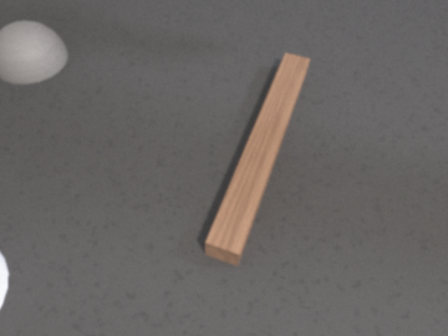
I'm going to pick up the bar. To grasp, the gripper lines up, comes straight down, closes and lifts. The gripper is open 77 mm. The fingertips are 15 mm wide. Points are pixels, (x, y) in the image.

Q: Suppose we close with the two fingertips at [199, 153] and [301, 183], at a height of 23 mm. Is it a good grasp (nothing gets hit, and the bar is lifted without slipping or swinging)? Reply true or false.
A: false
